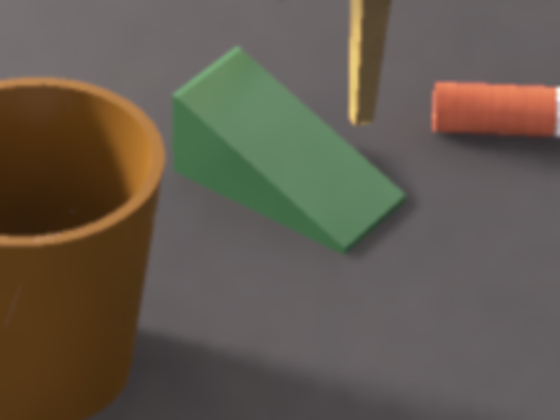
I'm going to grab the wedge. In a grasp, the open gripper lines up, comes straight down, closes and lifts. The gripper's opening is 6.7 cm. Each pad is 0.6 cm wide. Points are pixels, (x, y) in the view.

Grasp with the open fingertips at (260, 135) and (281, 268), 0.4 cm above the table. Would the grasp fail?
Yes
